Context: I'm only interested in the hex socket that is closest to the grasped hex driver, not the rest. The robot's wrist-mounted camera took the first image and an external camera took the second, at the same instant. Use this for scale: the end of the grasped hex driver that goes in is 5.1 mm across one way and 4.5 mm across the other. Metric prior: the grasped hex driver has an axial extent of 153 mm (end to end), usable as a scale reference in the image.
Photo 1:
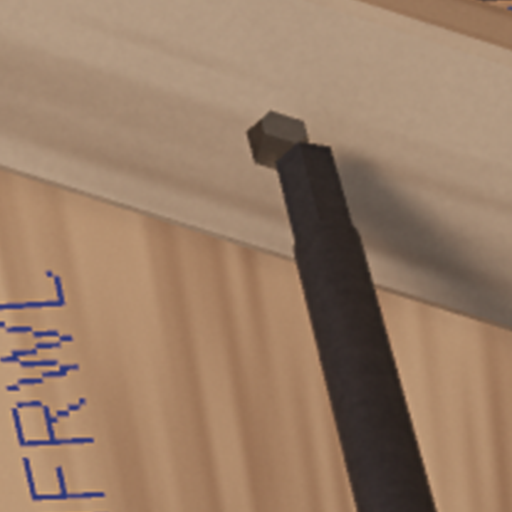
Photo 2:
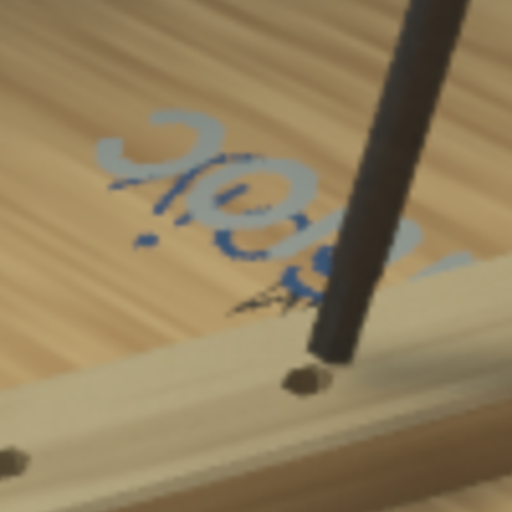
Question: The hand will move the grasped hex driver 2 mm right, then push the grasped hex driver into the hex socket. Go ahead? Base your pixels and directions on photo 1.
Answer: No. That move goes the wrong way. Tilt the grasped hex driver's tail end 18.7° left and 9.3° toward the camera, pivoting on its tip. Move the grasped hex driver 2 mm left. Then slide it straight in.
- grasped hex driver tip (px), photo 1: (305, 164)
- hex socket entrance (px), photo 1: (279, 142)
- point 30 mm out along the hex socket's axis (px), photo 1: (223, 319)
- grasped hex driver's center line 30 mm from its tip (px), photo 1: (375, 431)
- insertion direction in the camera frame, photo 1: [0.10, -0.52, 0.85]
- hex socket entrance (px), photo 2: (308, 380)
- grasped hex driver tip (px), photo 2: (330, 352)
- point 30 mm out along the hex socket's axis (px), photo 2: (267, 106)
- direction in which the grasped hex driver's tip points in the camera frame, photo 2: [-0.28, 0.75, 0.59]
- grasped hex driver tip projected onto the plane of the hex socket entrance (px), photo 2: (333, 373)
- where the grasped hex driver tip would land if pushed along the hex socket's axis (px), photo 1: (309, 151)
